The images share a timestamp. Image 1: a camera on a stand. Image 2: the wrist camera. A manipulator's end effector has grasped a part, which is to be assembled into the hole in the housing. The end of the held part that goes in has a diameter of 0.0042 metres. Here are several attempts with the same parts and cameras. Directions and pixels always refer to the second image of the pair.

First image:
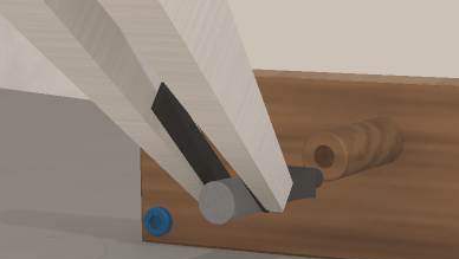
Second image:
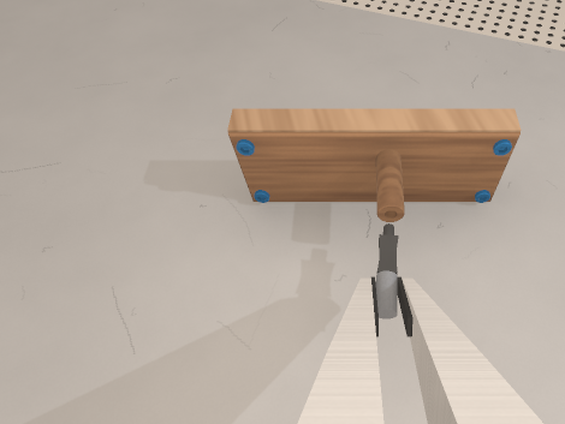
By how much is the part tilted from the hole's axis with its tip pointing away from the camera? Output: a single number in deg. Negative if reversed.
0

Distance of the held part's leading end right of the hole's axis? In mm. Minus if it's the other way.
-1

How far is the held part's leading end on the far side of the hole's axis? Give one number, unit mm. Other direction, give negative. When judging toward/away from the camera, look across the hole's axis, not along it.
4

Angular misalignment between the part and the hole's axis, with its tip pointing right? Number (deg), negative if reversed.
4

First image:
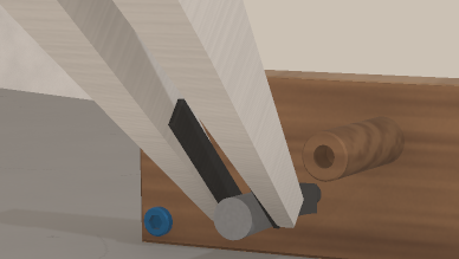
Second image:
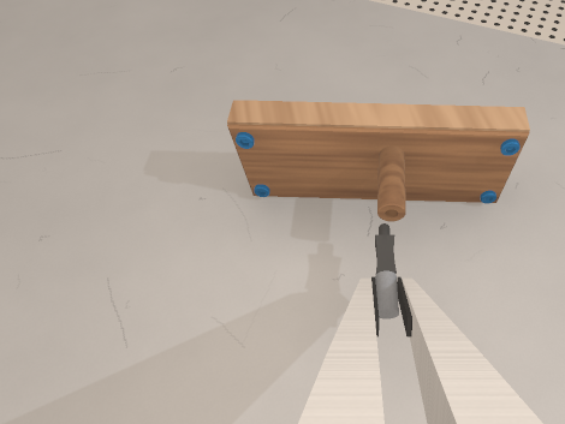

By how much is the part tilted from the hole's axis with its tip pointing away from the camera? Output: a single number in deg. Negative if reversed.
1

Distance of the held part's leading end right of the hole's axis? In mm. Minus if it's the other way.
-3

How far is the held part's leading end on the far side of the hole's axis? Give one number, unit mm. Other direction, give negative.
7

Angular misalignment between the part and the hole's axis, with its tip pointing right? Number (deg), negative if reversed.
-2

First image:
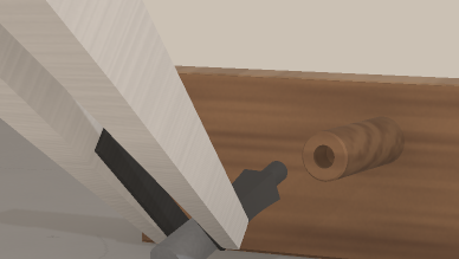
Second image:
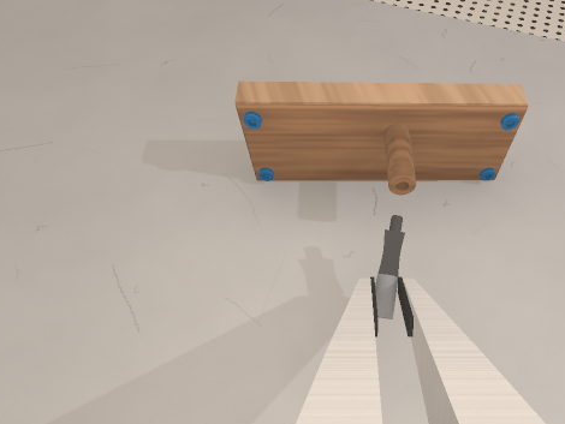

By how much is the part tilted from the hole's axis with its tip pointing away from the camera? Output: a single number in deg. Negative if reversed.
-21

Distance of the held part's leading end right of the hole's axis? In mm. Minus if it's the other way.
-3

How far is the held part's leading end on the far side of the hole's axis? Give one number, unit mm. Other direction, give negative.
0

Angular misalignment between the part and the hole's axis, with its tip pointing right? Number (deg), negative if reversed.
14

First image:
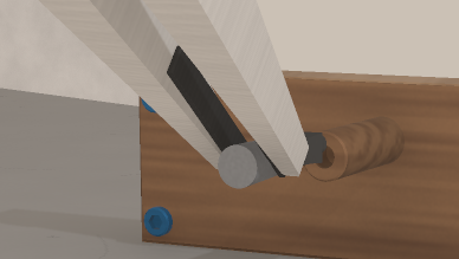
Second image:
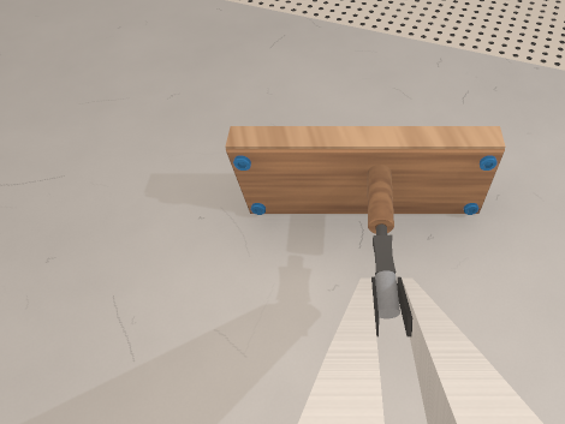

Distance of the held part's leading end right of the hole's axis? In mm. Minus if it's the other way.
0

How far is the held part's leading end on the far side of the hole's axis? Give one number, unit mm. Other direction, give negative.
-3

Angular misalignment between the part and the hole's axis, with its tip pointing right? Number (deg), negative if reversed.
-2
